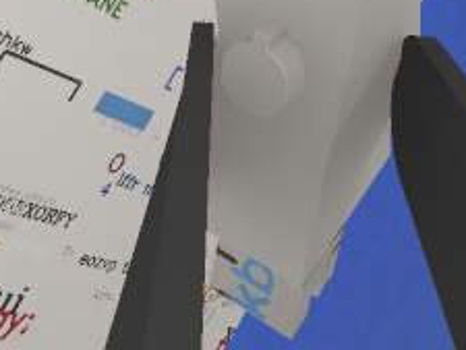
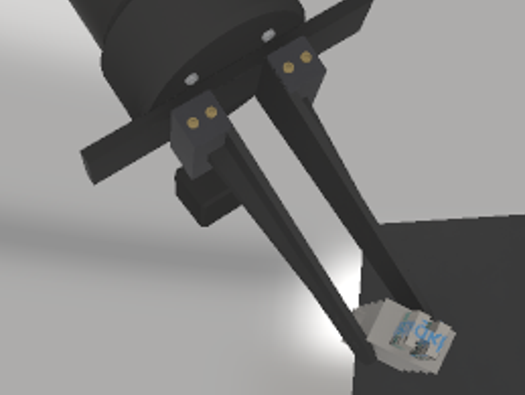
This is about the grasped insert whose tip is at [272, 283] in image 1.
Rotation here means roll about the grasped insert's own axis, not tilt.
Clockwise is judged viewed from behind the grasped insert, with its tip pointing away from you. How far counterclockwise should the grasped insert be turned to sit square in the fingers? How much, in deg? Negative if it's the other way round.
32.0

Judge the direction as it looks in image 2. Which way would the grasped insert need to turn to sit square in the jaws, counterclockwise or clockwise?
Clockwise
